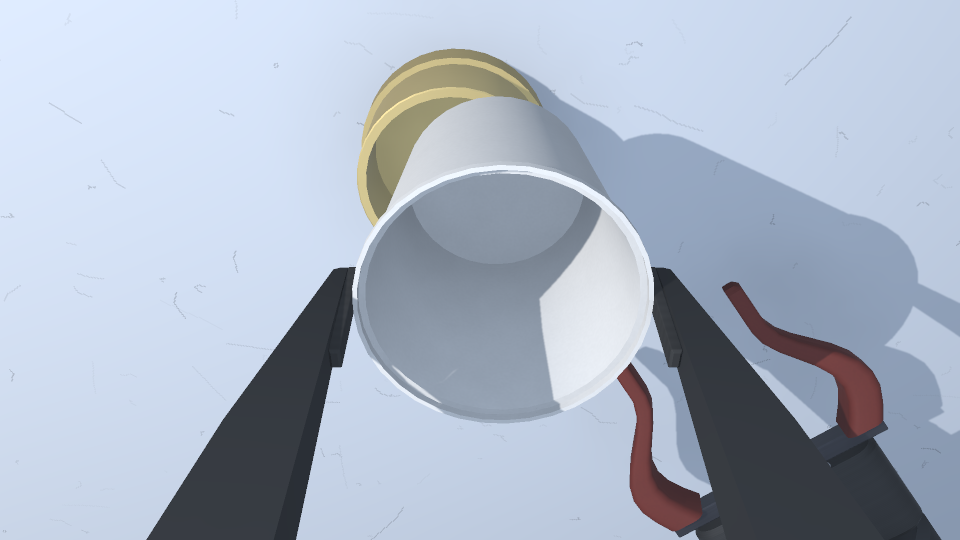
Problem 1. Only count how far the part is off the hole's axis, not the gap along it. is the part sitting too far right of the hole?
yes
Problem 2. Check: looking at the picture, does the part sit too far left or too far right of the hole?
Too far right
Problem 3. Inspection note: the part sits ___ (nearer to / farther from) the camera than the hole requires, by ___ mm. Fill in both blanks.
Nearer to, 8.9 mm
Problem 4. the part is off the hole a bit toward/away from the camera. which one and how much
toward, 8.9 mm
